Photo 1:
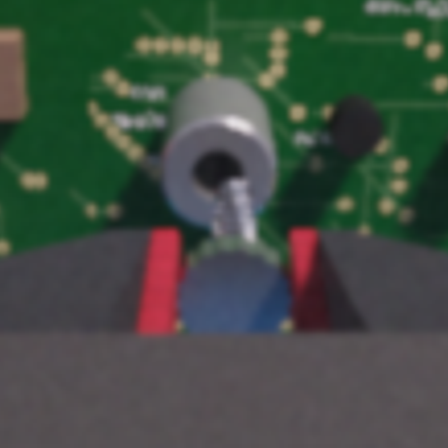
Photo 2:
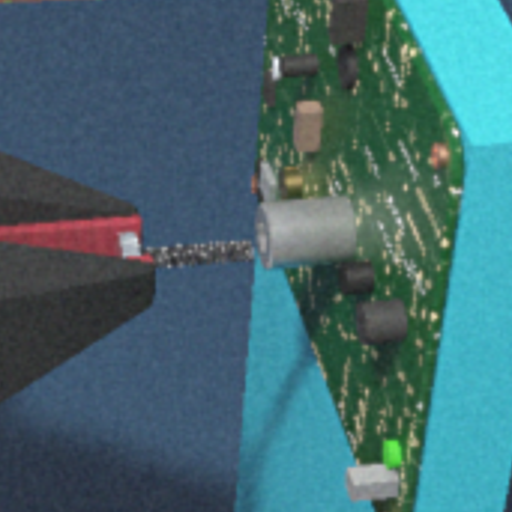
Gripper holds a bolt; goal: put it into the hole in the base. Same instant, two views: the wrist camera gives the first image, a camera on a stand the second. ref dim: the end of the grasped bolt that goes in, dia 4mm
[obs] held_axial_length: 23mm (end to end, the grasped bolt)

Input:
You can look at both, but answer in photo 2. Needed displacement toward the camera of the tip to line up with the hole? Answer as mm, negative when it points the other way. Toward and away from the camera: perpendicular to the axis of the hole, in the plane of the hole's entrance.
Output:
-0.3
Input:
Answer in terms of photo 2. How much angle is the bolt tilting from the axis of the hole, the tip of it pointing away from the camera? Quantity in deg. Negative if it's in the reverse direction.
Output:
-1
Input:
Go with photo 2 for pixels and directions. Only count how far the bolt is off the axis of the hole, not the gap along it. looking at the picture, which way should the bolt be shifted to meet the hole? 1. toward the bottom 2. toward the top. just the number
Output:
2
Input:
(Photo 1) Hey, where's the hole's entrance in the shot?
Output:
[218, 175]
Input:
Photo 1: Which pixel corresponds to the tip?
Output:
[234, 198]
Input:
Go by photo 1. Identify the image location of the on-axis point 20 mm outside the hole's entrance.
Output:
[220, 257]
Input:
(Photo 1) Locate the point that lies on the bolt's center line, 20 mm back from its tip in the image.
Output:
[234, 285]
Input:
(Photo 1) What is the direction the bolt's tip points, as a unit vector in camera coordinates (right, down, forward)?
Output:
[0.00, -0.46, 0.89]
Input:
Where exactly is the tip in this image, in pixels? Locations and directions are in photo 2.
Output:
[250, 250]
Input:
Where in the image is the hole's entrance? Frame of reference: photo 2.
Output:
[262, 236]
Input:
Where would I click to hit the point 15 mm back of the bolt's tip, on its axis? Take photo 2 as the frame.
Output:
[165, 257]
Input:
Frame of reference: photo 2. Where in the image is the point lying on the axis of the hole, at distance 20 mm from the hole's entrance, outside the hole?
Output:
[149, 247]
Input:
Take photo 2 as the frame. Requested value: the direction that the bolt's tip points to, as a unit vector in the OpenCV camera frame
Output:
[0.99, -0.08, 0.07]
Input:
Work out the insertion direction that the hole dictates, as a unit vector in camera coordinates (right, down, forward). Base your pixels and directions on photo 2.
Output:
[0.99, -0.10, 0.09]
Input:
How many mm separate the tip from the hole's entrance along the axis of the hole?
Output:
2.3 mm
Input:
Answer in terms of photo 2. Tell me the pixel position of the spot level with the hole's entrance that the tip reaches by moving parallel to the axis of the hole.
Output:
[263, 249]
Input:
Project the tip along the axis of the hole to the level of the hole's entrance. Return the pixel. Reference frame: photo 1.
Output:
[233, 190]
